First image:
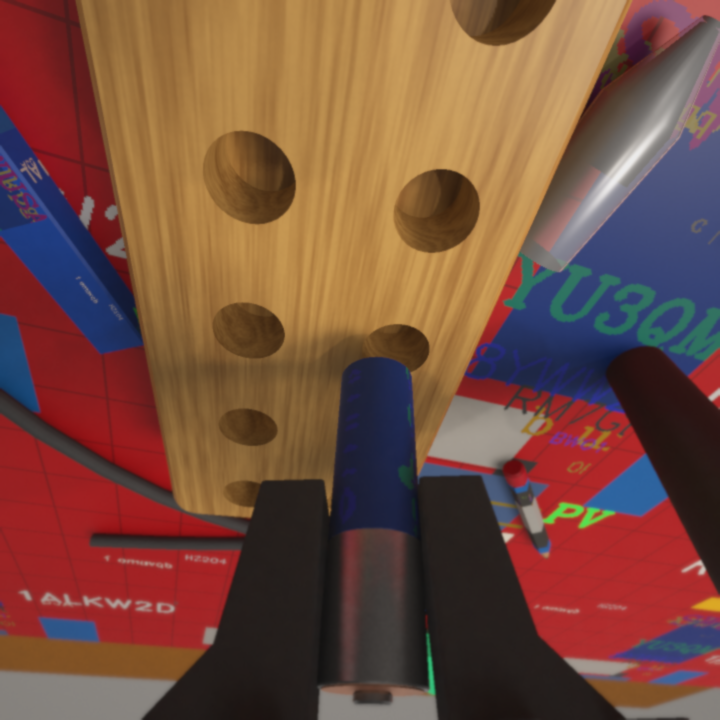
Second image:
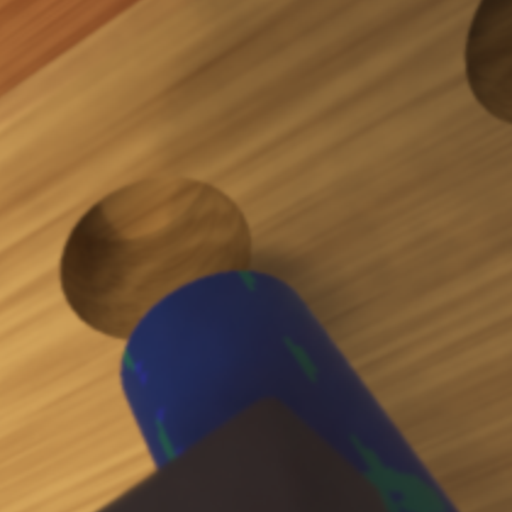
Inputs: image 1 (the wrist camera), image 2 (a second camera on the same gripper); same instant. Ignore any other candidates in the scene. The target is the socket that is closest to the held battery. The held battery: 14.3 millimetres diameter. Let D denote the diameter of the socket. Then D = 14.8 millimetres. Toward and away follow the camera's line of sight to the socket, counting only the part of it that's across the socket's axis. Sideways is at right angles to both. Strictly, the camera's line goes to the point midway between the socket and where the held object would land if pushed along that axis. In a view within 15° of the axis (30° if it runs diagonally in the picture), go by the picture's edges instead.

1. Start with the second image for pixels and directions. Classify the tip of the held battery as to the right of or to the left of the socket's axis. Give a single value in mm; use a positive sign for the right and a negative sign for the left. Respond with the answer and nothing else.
2.2
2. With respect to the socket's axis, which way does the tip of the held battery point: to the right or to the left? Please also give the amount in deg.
Left, 7°
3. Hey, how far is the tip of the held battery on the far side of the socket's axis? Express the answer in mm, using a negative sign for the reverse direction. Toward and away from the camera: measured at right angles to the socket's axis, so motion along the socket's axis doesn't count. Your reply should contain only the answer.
3.8
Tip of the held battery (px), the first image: (376, 378)
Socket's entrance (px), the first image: (395, 351)
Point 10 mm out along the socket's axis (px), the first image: (399, 383)
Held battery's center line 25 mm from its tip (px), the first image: (375, 497)
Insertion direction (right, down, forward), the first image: [-0.02, -0.65, 0.76]
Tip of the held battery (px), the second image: (213, 353)
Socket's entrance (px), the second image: (154, 264)
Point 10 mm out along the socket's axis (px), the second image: (176, 341)
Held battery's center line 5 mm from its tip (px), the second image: (236, 393)
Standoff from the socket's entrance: 8.0 mm
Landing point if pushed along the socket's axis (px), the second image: (193, 292)
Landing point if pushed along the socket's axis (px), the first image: (375, 353)
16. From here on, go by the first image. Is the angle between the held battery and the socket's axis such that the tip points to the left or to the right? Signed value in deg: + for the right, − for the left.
3
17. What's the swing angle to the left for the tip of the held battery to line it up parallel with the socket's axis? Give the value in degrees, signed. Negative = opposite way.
3
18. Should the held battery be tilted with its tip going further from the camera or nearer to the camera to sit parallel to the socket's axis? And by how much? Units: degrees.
Further, 7°
